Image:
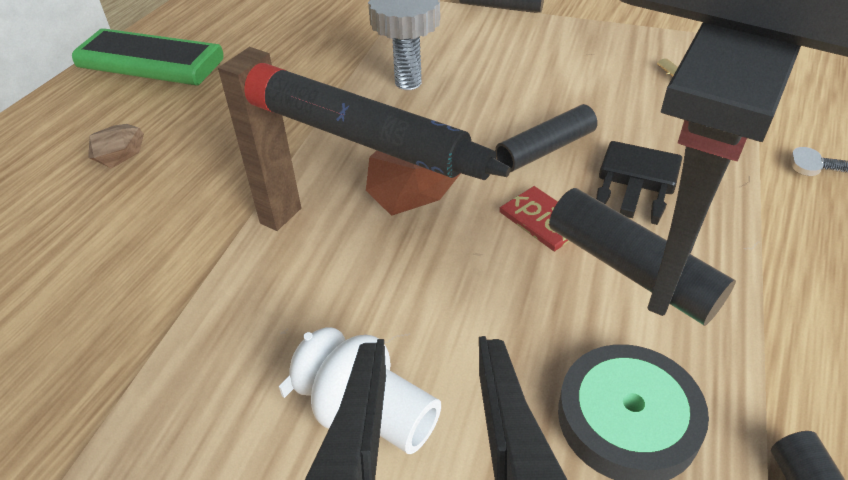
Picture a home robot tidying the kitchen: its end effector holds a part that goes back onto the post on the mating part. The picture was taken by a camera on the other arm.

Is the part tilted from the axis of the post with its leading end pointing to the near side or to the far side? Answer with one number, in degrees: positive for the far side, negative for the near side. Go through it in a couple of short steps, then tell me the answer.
If it were straight, the part would be seen about 77° from end-on
It's seen about 69° from end-on
Its tail end leans 77 - 69 = 8° to the near side, so its leading end points to the far side
=> 8
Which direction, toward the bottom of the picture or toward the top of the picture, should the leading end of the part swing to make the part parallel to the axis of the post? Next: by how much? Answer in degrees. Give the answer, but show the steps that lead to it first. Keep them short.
Leading end at (563, 208)
50 mm back along its center line: (703, 293)
If it were straight, that would be at (720, 265)
The difference has a component of 31.0 px toward the bottom of the picture
At about 3.44 px/mm, that's 31.0 / 3.44 = 9.0 mm
Its tail end leans asin(9.0 / 50) = 10° that way, so its leading end points toward the top of the picture
=> Down, 10 deg
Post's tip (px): (508, 172)
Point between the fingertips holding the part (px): (666, 286)
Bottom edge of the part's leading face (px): (551, 229)
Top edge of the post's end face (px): (510, 167)
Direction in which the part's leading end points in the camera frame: [-0.71, -0.51, 0.49]
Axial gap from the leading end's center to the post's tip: 21.9 mm
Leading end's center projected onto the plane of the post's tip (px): (503, 186)
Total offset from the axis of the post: 5.1 mm
